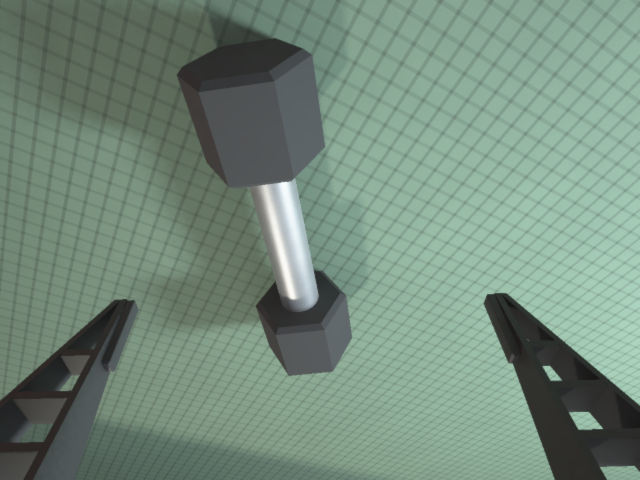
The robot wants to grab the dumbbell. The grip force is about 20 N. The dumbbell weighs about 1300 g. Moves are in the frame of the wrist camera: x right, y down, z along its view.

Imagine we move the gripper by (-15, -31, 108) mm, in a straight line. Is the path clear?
Yes

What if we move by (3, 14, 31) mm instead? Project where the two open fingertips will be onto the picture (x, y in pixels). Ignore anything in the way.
(183, 330) and (458, 325)

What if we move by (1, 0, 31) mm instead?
(176, 290) and (452, 286)

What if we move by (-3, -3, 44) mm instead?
(178, 278) and (432, 274)

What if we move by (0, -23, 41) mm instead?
(184, 225) and (442, 222)

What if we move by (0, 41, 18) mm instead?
(161, 426) and (463, 419)

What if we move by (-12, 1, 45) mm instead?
(155, 289) and (407, 285)

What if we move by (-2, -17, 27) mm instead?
(165, 241) and (447, 237)

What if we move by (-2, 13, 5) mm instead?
(138, 347) and (471, 340)
